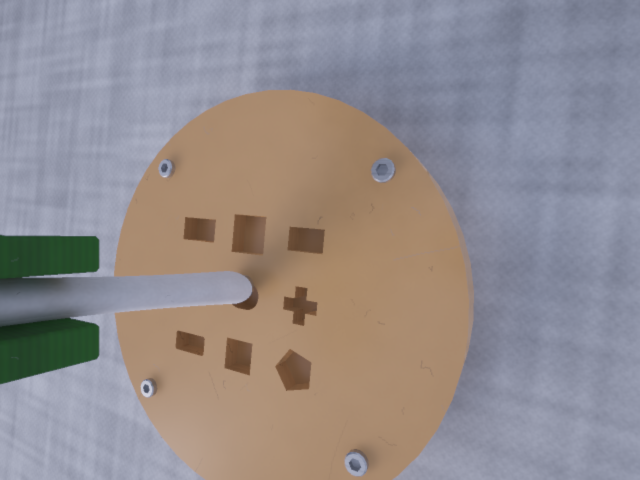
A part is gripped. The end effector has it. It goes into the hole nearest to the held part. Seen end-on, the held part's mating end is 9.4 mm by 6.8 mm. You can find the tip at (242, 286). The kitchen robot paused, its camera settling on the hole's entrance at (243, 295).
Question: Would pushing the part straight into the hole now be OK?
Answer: Not yet. Tilt the part's tail end 3° toward the bottom of the picture and 6° toward the viewer, pivoting on its tip. Turn it 5° clockwise, as seen from its tail end. Shift the part 0.27 cm toward the bottom of the picture and 0.08 cm away from the viewer. Then guide it straight in.

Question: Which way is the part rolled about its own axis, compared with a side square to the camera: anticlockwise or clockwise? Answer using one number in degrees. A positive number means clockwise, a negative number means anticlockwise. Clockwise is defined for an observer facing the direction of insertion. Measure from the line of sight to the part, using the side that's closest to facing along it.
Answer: 6
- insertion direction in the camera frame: [0.43, 0.02, 0.90]
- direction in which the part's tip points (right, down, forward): [0.52, 0.06, 0.85]
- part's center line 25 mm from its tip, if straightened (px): (176, 295)
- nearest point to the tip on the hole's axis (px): (241, 295)
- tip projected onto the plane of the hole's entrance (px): (244, 286)
